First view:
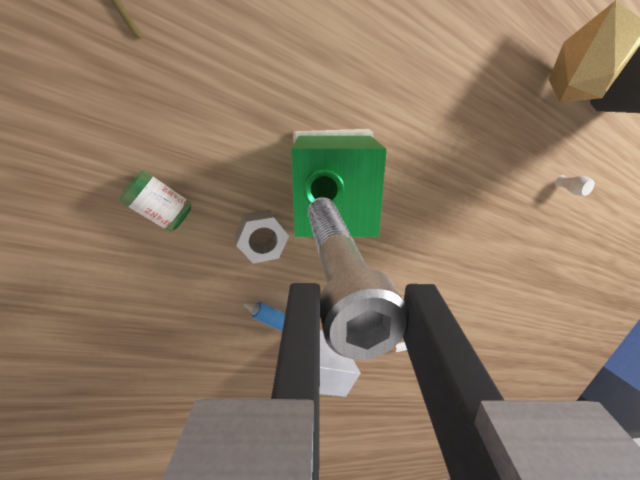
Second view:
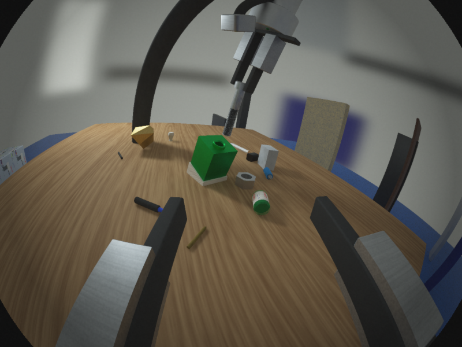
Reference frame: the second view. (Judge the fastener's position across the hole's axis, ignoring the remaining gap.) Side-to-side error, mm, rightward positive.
5 mm

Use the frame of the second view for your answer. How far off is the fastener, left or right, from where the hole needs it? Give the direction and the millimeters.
5 mm right

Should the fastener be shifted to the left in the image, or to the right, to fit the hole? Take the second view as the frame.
It should be shifted to the left.

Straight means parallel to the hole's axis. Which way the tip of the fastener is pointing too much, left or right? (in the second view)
It points too much to the right.

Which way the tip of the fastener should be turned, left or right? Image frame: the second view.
It should be turned to the left.

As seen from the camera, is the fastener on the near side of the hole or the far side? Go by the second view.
far

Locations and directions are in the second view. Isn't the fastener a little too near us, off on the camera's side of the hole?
No

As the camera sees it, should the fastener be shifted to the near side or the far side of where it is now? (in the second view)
the near side

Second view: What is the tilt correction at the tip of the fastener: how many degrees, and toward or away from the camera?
6° away from the camera

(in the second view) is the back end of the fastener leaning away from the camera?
yes

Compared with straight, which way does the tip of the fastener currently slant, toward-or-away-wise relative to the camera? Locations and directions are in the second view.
Toward the camera
